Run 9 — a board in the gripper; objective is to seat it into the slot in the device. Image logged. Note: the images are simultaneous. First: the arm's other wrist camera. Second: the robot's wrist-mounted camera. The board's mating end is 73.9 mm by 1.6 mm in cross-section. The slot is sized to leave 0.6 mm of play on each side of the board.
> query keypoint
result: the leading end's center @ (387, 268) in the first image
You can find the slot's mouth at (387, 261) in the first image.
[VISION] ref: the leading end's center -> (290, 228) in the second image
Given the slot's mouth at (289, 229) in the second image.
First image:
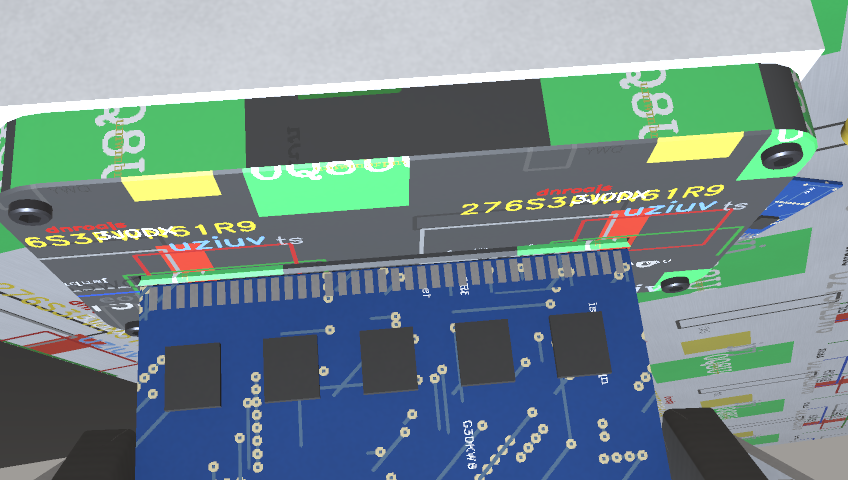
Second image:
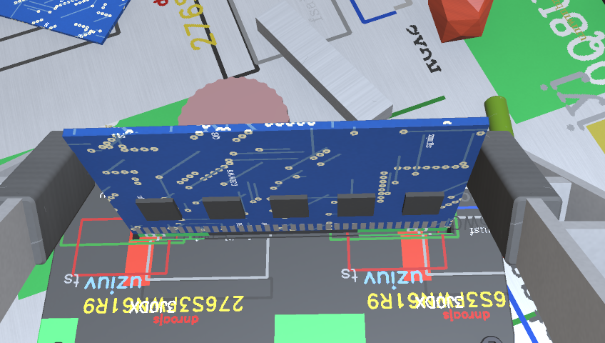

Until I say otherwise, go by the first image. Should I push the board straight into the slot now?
Yes. It's lined up and straight, so guide it straight in.
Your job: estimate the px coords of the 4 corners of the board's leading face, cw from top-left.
(150, 284), (618, 248), (615, 252), (153, 288)
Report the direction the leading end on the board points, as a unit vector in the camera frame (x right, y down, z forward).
[-0.09, -0.92, 0.37]
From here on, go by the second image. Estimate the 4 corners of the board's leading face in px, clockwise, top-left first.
(140, 228), (442, 221), (443, 228), (139, 234)
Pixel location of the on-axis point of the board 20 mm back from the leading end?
(283, 190)
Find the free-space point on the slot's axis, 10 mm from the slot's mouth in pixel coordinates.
(286, 212)
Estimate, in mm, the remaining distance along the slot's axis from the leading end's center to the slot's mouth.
1.2 mm
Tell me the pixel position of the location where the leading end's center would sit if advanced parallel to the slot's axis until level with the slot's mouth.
(290, 229)
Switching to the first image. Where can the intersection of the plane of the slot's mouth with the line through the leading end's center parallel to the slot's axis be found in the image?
(386, 261)
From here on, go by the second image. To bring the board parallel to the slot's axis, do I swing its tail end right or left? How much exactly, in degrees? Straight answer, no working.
0°
